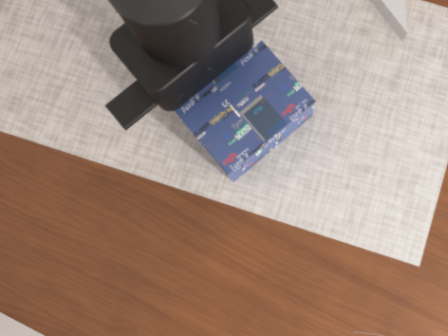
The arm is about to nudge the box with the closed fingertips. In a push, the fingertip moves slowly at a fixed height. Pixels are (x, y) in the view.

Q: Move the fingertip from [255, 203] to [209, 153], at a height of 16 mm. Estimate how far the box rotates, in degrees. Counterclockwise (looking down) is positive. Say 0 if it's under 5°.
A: -34
